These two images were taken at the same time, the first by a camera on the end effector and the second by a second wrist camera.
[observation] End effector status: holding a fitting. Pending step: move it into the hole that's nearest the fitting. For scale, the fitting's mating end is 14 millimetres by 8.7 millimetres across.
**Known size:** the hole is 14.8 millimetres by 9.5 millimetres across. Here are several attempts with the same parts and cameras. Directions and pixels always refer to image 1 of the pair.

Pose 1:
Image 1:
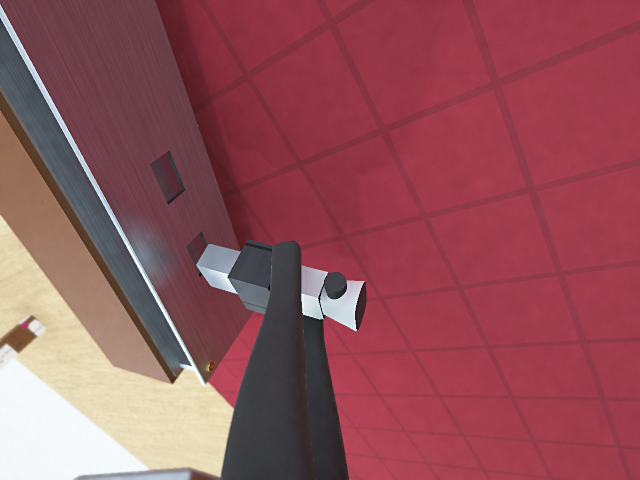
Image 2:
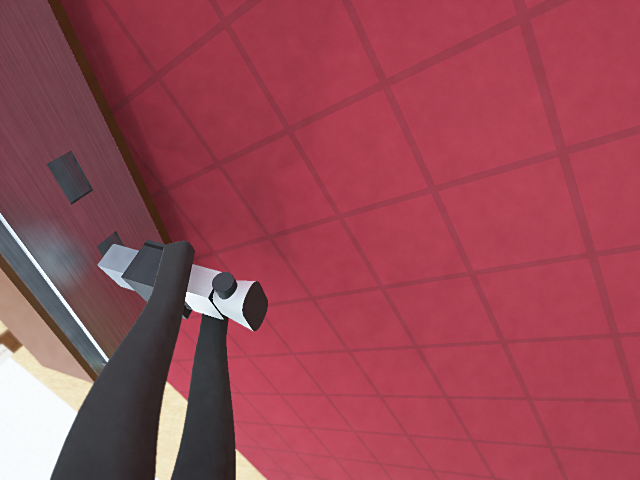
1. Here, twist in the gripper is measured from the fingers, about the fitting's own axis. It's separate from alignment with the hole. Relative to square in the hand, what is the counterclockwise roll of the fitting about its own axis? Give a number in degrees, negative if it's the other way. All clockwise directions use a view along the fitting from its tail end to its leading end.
0

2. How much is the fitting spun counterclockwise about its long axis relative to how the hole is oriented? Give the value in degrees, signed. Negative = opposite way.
+16
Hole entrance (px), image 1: (200, 254)
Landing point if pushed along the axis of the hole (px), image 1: (182, 260)

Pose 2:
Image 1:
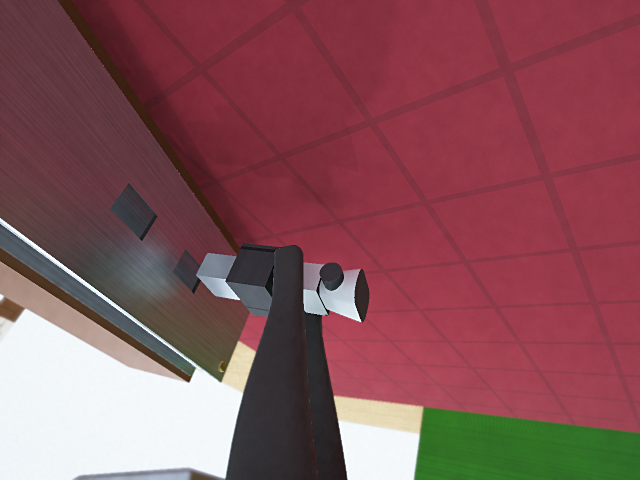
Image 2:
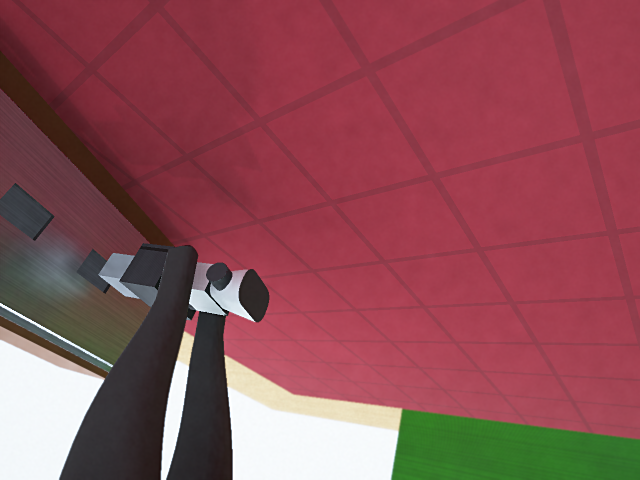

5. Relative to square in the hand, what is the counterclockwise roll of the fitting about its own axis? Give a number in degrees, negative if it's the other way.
0

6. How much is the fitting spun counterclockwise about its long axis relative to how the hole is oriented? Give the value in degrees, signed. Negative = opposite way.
0
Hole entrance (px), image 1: (189, 271)
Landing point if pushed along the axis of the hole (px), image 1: (189, 271)

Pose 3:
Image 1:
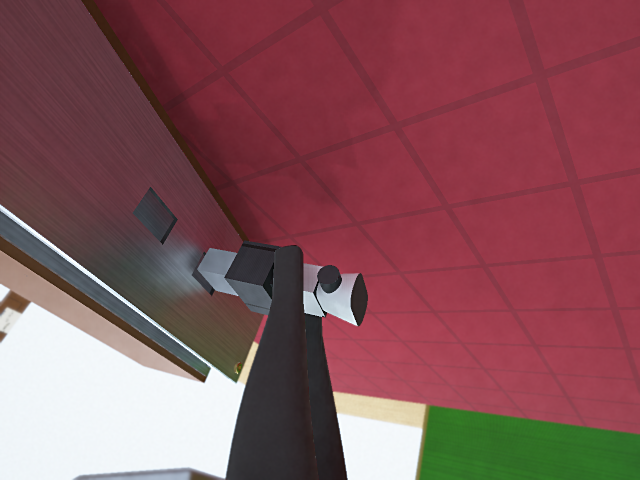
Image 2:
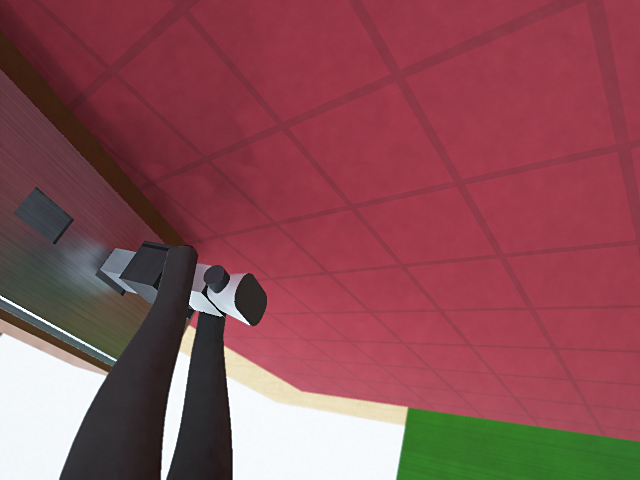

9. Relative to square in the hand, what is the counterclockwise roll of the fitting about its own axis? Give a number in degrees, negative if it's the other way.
0

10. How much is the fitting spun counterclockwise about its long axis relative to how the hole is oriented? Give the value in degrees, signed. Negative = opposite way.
-1
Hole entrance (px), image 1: (208, 274)
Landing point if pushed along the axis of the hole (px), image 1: (207, 268)

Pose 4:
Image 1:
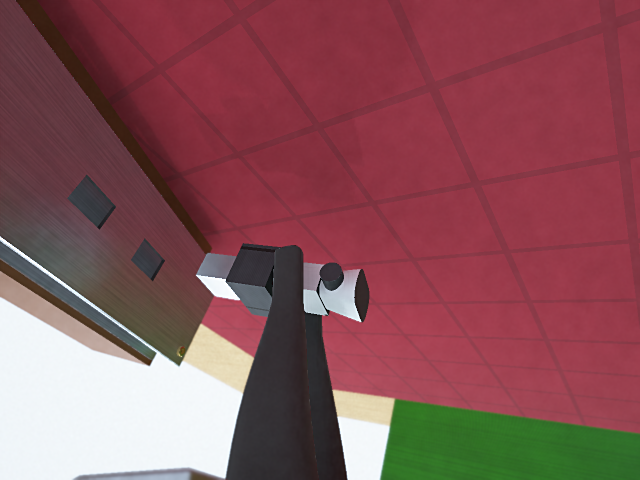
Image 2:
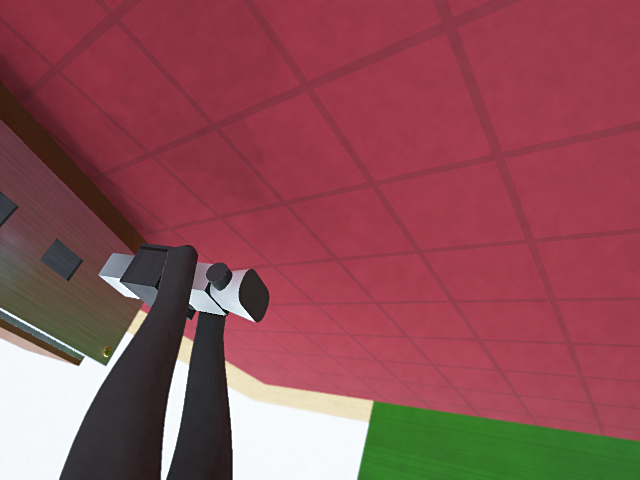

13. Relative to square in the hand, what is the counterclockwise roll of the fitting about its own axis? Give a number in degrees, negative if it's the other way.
0

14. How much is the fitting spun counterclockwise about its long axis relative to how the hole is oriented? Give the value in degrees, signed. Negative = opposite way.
0
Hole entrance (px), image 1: (148, 260)
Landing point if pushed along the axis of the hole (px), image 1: (145, 263)

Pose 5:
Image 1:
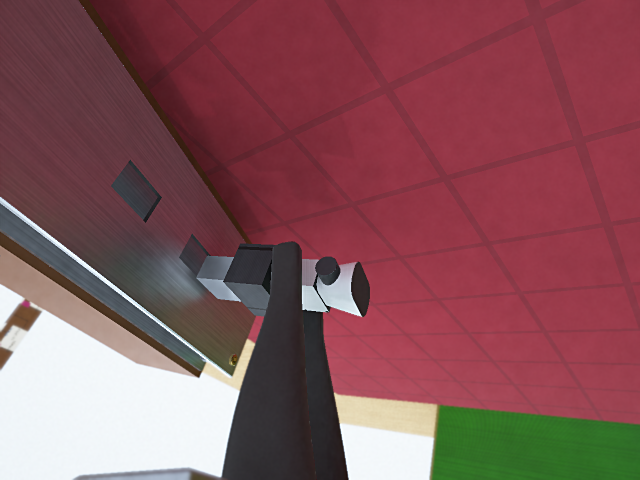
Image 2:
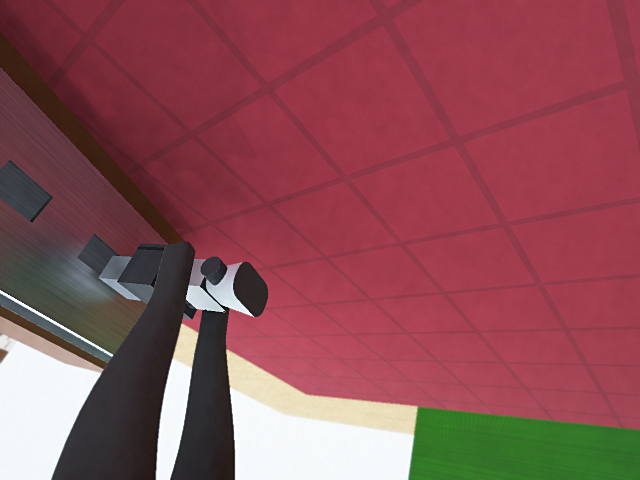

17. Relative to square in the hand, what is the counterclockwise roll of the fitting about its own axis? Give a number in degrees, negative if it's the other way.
0

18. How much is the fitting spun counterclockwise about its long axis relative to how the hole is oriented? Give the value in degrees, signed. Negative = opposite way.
0
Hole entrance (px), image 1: (197, 258)
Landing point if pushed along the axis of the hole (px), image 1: (206, 277)
